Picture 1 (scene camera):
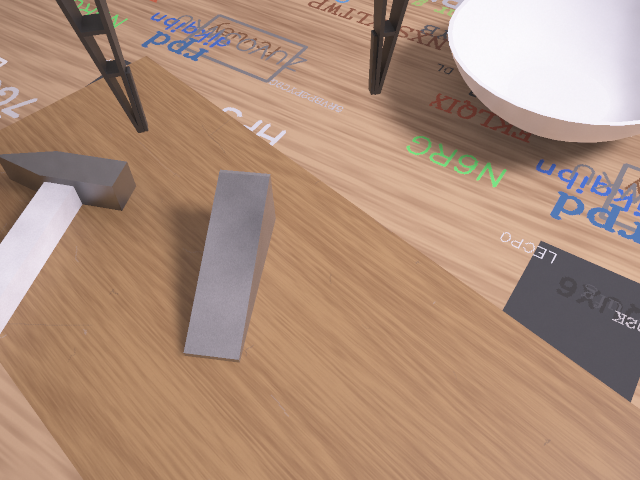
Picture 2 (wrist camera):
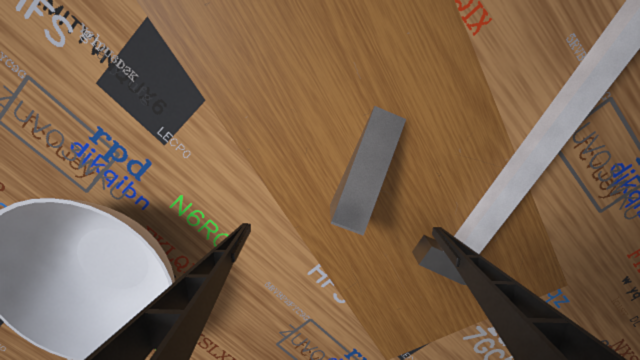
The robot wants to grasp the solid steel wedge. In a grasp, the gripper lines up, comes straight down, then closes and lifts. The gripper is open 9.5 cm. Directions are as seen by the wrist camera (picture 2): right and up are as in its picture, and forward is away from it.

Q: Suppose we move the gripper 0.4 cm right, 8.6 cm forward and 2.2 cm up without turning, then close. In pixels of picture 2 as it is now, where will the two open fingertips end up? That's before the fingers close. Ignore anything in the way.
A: (281, 183) and (395, 185)

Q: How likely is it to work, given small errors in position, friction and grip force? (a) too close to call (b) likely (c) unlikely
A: a
